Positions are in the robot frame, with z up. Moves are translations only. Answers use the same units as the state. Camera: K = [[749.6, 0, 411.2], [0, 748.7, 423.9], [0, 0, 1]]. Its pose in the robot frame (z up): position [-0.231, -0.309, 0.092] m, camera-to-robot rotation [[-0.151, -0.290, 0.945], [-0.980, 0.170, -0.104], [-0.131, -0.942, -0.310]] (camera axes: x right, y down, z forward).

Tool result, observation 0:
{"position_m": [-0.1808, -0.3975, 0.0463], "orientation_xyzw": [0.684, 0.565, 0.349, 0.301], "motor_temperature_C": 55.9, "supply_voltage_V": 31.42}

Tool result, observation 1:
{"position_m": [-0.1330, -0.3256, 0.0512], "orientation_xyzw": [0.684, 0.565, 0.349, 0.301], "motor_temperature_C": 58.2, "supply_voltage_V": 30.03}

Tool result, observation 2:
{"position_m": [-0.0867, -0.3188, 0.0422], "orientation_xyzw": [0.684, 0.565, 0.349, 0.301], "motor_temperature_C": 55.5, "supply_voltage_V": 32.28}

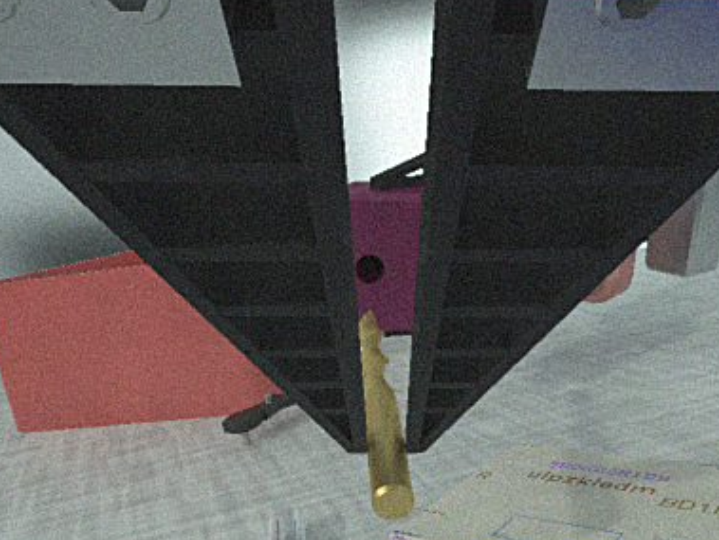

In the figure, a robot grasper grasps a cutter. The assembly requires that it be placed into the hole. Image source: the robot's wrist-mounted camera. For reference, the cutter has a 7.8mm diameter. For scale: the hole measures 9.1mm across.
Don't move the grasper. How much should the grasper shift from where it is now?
[0.0000, 0.0000, 0.0000]
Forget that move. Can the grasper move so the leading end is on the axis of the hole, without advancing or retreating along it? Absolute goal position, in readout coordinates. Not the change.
[-0.0882, -0.3201, 0.0543]
